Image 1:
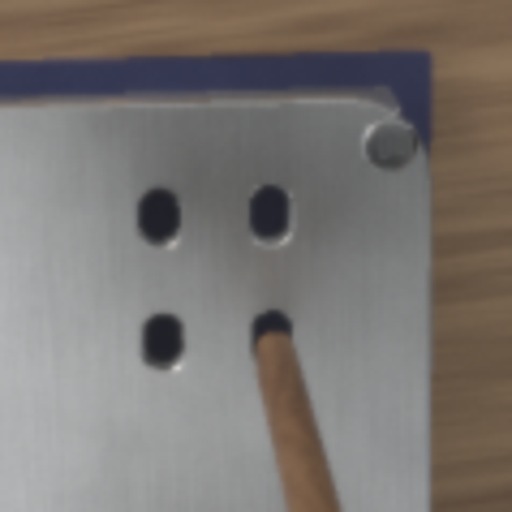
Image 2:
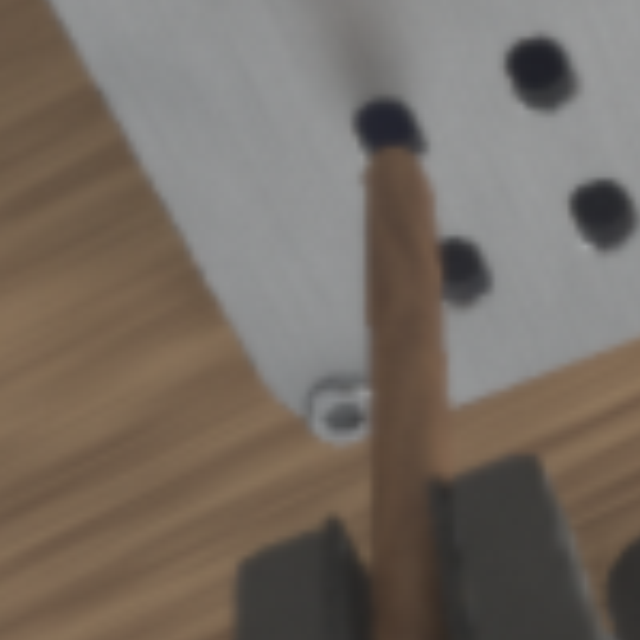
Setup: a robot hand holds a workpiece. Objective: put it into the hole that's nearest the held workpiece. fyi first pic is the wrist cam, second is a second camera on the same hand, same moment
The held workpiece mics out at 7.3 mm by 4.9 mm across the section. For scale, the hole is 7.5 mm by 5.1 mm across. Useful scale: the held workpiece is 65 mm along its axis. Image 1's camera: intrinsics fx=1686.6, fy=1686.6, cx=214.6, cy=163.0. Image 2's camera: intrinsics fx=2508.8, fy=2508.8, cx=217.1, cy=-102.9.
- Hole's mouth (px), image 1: [272, 339]
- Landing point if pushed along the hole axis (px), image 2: [388, 136]
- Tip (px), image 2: [398, 183]
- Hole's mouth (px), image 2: [388, 136]
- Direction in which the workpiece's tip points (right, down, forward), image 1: [-0.08, -0.35, 0.93]
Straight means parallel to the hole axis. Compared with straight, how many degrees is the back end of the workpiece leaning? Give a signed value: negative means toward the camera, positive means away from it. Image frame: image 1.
+7°
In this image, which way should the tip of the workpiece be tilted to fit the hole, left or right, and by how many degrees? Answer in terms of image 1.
Right, 3 degrees
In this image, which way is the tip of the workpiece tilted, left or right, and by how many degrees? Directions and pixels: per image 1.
Left, 3 degrees
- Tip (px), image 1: [275, 358]
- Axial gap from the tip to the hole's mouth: 7 mm
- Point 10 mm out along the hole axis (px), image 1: [276, 367]
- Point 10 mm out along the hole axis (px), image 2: [404, 207]
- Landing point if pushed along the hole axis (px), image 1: [272, 340]
